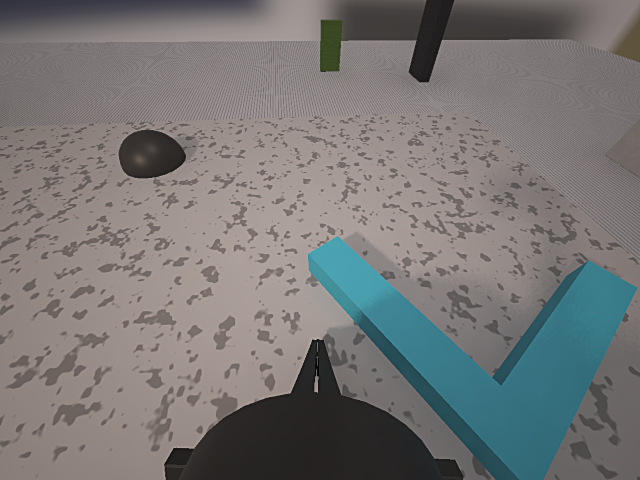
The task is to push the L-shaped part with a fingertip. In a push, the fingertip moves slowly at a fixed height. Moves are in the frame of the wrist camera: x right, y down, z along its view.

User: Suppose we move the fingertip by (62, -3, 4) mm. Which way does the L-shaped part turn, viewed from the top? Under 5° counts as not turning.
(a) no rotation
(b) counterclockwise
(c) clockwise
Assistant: a

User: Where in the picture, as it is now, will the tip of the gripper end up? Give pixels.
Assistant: (417, 341)

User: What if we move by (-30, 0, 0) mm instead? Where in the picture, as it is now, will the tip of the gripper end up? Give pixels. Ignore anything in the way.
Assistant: (267, 347)

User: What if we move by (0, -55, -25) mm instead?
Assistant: (317, 260)
